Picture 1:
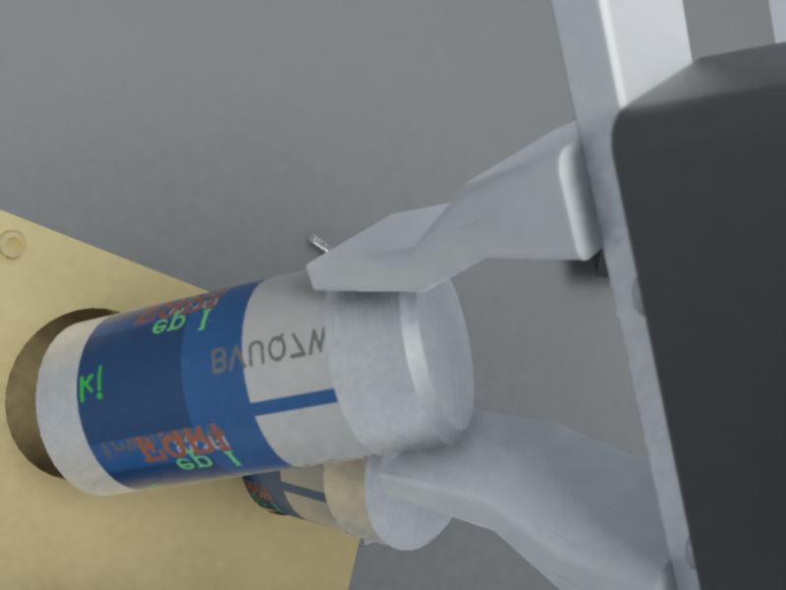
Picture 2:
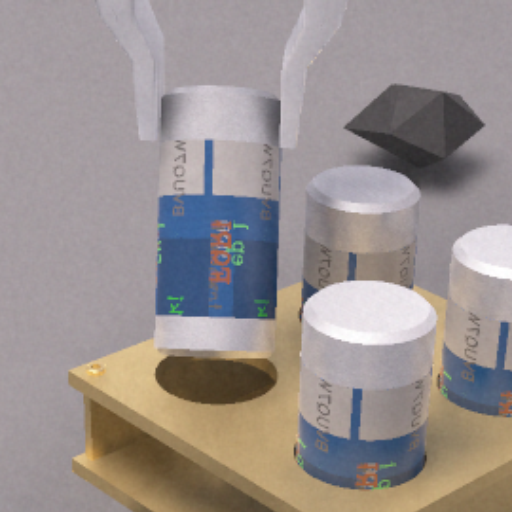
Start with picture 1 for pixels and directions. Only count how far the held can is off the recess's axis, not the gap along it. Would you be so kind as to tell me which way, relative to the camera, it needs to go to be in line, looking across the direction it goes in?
Away from the camera
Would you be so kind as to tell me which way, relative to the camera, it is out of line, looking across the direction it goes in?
Toward the camera
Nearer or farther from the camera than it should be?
nearer
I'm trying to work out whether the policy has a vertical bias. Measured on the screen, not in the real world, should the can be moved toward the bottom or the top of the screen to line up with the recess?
Top
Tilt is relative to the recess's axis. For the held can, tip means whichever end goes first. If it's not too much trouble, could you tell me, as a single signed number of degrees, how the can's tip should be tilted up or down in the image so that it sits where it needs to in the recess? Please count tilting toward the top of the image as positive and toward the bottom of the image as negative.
+19°
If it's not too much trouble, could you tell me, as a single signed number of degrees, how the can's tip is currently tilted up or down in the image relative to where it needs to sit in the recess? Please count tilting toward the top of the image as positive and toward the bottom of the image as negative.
-19°
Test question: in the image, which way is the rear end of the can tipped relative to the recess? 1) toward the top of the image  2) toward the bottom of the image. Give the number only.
1
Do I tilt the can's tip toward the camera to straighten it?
No.
